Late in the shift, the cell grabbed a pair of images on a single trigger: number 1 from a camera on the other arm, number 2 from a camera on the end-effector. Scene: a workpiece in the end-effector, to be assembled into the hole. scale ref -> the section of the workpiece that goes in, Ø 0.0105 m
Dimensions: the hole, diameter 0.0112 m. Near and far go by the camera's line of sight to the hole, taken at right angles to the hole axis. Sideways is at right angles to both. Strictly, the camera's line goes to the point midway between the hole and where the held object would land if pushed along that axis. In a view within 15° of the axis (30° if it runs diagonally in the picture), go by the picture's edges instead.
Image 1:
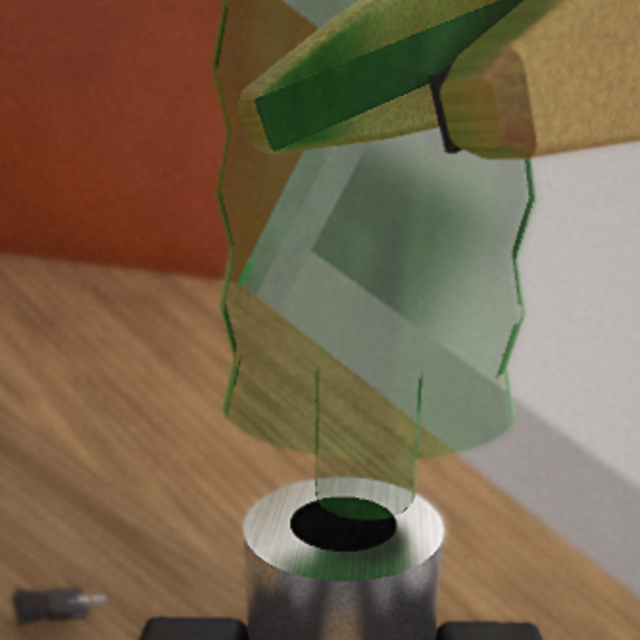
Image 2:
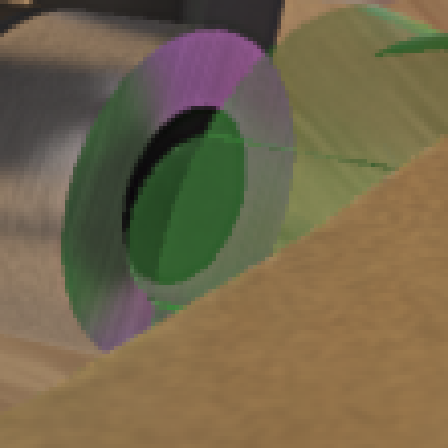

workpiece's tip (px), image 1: (364, 496)
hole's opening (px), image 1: (343, 522)
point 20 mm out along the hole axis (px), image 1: (346, 336)
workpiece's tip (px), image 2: (188, 219)
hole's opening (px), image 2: (187, 193)
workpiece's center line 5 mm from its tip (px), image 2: (253, 232)
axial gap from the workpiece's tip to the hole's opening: 2.3 mm
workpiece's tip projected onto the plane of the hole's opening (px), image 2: (158, 214)
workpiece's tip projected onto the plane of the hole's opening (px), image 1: (364, 515)
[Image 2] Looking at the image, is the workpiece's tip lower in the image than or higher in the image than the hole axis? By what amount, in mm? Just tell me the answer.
lower, 1.5 mm
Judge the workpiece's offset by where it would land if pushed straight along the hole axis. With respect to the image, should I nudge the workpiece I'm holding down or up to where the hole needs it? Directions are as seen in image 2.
up
